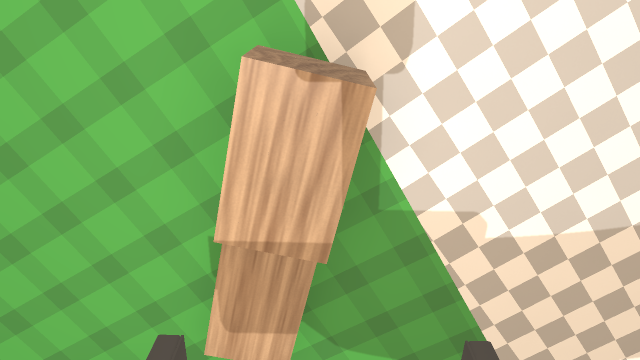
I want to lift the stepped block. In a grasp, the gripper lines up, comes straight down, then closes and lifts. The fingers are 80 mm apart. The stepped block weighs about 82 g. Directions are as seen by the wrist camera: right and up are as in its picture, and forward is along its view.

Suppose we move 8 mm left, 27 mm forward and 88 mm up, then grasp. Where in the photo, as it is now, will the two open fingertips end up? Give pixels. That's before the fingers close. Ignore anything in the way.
[189, 76] and [412, 82]

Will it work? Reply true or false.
true
